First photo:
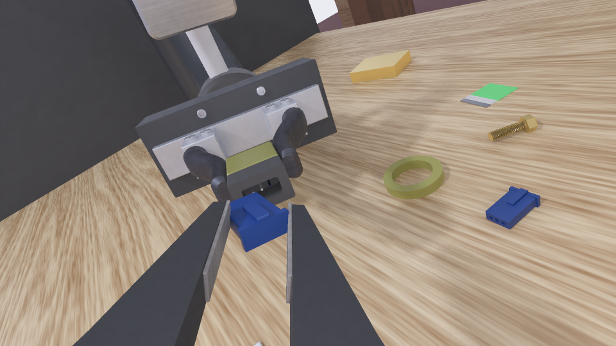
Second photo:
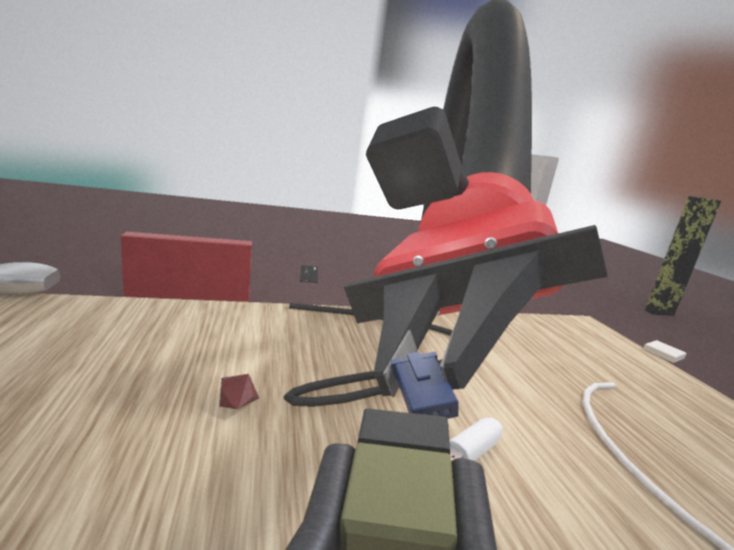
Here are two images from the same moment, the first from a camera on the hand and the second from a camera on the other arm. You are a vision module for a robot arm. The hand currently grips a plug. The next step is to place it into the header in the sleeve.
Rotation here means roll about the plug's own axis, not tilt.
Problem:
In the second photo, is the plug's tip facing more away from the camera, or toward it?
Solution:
Toward

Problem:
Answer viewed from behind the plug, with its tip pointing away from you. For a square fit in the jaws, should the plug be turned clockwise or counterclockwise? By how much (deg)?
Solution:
Clockwise, 18°

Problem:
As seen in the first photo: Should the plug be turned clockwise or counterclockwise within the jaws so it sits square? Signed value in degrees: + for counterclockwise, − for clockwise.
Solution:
-18

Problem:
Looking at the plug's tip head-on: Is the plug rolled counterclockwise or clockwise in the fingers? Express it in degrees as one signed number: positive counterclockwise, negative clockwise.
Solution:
-18

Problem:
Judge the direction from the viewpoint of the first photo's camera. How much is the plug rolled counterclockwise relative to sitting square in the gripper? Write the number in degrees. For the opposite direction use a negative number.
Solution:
18
